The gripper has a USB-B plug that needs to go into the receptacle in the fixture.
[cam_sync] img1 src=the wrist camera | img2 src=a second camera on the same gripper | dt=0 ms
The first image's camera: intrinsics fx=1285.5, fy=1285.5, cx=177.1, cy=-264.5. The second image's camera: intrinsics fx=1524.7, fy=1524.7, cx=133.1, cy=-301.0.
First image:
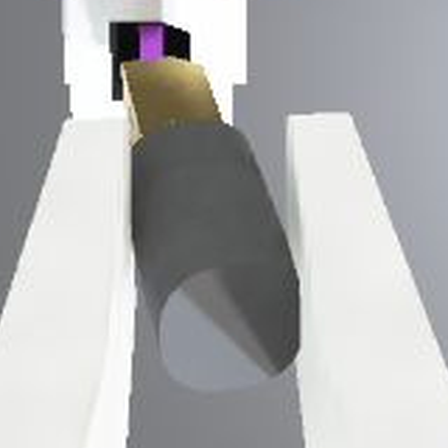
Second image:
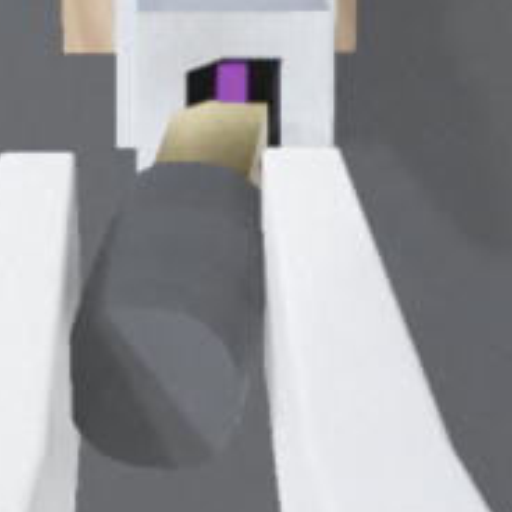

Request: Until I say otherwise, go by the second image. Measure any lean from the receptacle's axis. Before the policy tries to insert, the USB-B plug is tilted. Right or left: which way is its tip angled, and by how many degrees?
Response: Right, 10 degrees

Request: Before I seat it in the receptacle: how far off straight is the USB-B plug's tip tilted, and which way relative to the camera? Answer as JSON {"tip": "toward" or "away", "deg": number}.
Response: {"tip": "away", "deg": 2}

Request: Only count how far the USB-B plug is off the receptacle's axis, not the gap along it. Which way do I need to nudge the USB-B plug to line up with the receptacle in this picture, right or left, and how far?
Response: Right, 1.4 mm

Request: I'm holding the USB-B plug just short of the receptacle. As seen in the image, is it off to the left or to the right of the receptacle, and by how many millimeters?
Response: To the left, 1.4 mm

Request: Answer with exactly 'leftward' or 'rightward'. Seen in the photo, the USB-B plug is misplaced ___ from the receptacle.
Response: leftward
